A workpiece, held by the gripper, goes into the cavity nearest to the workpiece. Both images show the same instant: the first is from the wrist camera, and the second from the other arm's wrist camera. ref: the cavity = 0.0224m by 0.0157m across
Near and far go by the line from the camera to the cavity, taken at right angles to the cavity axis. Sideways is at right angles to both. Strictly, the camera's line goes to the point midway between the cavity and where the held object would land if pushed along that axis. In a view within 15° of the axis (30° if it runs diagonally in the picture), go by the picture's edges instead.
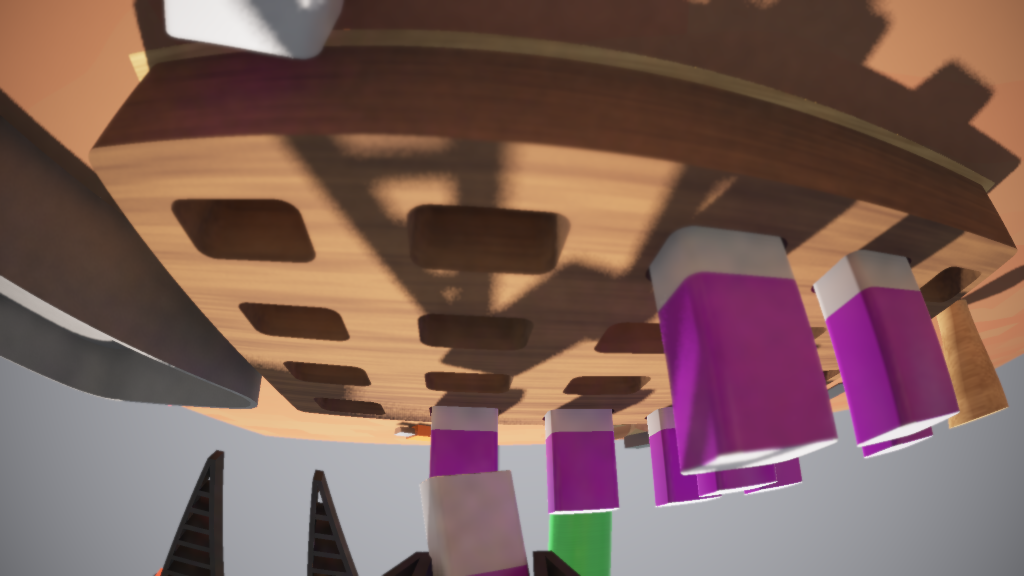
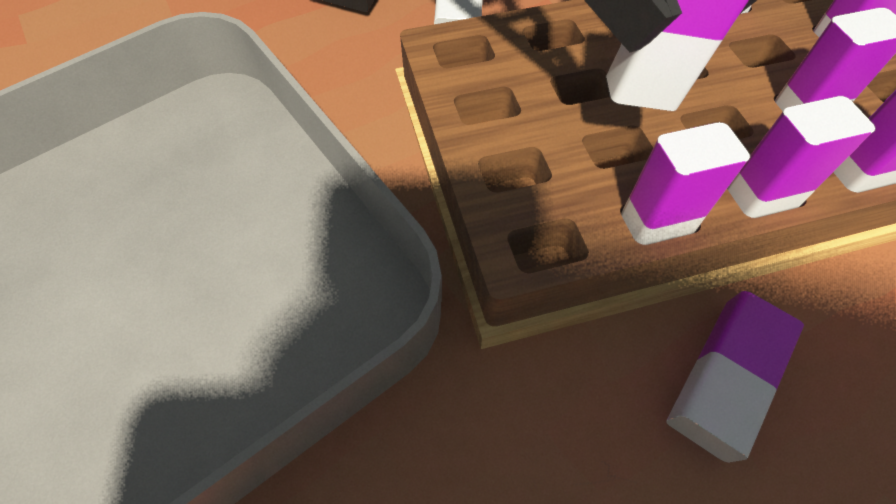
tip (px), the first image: (464, 477)
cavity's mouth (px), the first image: (468, 383)
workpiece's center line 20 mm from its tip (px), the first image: (477, 557)
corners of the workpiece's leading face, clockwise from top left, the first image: (417, 484), (431, 476), (514, 469), (492, 478)
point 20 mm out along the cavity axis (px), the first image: (466, 459)
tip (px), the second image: (641, 91)
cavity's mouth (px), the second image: (618, 146)
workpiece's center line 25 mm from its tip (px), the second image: (684, 14)
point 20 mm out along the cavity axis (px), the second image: (636, 101)
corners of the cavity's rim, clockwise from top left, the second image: (579, 136), (638, 123), (659, 156), (597, 170)
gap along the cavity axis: 24.7 mm
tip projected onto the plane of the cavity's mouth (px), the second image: (618, 148)
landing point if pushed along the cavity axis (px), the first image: (466, 384)
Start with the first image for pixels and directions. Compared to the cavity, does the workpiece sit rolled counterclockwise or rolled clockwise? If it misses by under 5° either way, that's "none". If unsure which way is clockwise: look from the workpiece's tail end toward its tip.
clockwise
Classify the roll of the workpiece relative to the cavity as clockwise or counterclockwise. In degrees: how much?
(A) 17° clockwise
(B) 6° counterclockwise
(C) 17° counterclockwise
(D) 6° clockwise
A
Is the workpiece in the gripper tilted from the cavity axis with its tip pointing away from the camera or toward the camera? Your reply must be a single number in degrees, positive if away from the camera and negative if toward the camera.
0
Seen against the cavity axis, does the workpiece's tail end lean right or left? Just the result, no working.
right
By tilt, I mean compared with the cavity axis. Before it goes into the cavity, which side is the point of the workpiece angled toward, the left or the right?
It's angled toward the left.
